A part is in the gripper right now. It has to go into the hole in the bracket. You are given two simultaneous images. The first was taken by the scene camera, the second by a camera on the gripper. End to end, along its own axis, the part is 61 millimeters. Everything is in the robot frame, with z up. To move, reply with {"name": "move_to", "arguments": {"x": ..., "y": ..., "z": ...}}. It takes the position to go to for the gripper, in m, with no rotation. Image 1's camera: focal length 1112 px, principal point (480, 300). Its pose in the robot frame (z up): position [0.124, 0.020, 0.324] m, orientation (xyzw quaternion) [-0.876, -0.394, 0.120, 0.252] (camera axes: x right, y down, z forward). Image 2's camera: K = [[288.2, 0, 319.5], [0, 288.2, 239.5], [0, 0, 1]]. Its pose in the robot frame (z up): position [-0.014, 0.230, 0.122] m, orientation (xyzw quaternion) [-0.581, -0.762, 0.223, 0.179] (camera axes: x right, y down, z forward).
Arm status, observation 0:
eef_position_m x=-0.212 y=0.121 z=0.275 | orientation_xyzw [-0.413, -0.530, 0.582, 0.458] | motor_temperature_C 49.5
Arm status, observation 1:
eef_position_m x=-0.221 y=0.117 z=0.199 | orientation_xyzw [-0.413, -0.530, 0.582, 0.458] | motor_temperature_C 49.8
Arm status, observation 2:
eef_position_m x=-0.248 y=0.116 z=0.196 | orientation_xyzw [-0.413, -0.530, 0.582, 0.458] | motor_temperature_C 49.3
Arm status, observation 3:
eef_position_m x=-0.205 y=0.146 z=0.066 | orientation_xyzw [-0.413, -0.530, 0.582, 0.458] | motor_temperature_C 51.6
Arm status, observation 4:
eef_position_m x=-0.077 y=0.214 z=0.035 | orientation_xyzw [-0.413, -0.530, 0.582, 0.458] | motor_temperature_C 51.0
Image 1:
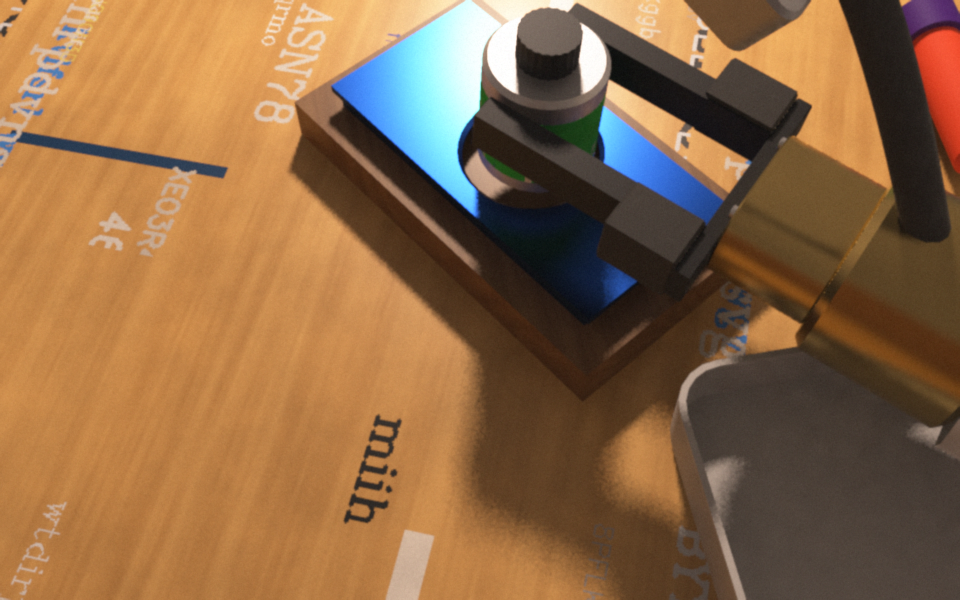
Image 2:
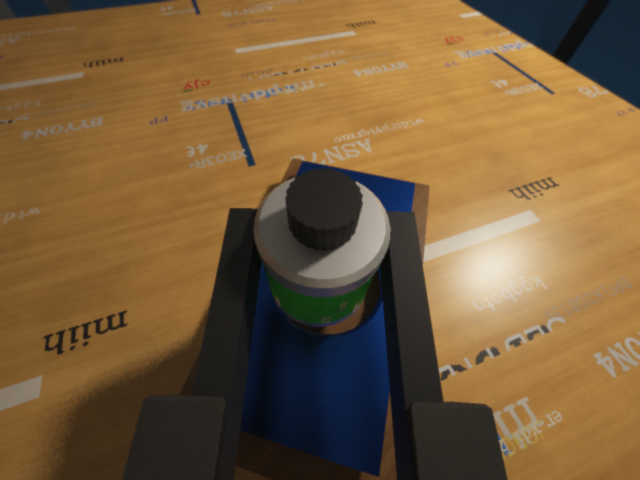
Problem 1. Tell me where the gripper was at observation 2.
x=-0.248 y=0.116 z=0.196
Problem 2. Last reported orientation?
[-0.413, -0.530, 0.582, 0.458]
